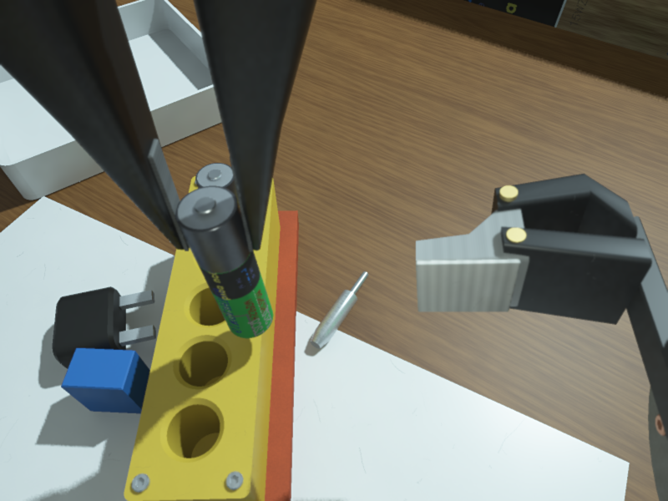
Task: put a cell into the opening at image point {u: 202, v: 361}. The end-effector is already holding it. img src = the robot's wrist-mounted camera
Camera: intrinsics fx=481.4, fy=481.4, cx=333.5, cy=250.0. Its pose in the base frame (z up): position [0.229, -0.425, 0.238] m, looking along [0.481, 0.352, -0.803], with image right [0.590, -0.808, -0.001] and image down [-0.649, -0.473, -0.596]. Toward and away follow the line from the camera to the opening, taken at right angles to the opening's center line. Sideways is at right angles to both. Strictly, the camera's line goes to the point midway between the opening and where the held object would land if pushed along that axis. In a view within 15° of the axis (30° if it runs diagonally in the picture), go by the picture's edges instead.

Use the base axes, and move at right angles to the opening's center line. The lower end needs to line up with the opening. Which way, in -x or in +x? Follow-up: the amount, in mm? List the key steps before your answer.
Move right ≈ -23.5 mm, along [0.89, -0.46, 0.00]
Move away from the camera ≈ -1.3 mm, along [0.46, 0.89, 0.00]
x: -23.5 × 0.89 + -1.3 × 0.46 = -21.5 mm
Answer: -x, 21.5 mm

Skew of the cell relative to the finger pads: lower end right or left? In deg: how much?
right, 4°

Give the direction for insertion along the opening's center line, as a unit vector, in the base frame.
[0.00, 0.00, -1.00]

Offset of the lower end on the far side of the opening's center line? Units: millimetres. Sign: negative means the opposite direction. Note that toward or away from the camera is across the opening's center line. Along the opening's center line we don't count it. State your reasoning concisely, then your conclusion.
Lower end at (250, 318), opening at (202, 361)
Gap along the axis ≈ 14.7 mm
Pushed straight in, it lands at (255, 334)
Its miss has a component of 2.9 px away from the camera
Scale that way ≈ 2.15 px/mm
Offset = 2.9 / 2.15 = 1.3 mm
Answer: 1.3

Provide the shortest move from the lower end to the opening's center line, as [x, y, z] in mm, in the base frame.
[-21.5, 9.6, 0.0]

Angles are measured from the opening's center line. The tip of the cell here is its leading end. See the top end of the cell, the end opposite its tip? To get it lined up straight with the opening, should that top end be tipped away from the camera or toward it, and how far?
Toward the camera, 2 degrees.

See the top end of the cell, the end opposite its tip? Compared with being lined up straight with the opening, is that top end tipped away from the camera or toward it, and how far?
Away from the camera, 2 degrees.

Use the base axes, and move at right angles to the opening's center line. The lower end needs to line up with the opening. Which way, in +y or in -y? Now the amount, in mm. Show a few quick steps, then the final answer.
Move right ≈ -23.5 mm, along [0.89, -0.46, 0.00]
Move away from the camera ≈ -1.3 mm, along [0.46, 0.89, 0.00]
y: -23.5 × -0.46 + -1.3 × 0.89 = 9.7 mm
Answer: +y, 9.7 mm
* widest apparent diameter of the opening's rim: 52 px
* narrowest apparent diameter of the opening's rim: 43 px
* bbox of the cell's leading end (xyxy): [227, 298, 273, 338]
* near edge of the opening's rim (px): (210, 382)
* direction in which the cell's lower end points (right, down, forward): [0.06, 0.61, 0.79]
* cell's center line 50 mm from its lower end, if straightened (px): (228, 241)
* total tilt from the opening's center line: 4°
